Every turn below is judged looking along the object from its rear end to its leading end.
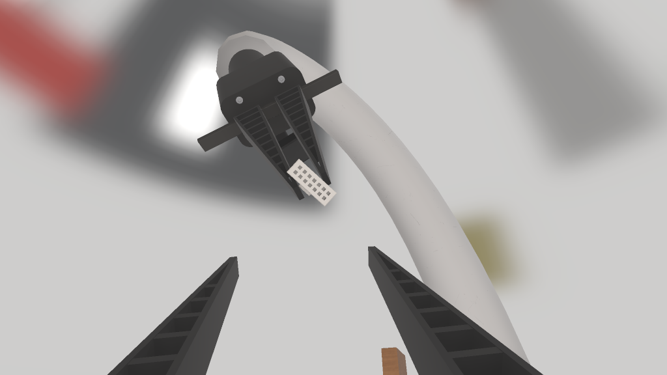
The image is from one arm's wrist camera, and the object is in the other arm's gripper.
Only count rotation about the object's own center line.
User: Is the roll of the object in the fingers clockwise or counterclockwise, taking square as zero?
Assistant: clockwise

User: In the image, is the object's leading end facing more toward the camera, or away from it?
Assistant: toward
